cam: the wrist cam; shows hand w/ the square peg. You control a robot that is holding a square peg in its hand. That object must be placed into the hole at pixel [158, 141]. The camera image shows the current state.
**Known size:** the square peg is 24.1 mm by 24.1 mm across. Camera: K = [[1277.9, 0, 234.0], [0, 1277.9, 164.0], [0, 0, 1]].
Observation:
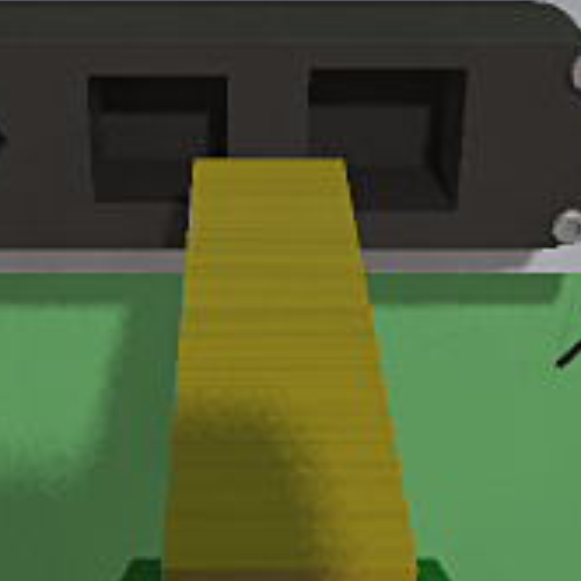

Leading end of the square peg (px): x=267, y=225
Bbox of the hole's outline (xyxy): [86, 76, 227, 203]
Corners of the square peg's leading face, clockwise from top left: x=193, y=158, x=343, y=159, x=338, y=289, x=195, y=289
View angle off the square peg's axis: 27.0°
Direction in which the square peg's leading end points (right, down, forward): [0.00, -0.41, 0.91]
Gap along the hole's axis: 19.7 mm
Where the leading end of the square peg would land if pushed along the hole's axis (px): x=265, y=176
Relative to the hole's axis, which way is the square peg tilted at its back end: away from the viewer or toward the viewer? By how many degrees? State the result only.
0.6° away
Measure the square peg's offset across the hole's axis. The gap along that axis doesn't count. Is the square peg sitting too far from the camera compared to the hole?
Yes
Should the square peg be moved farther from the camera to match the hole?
No
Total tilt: 0.6°
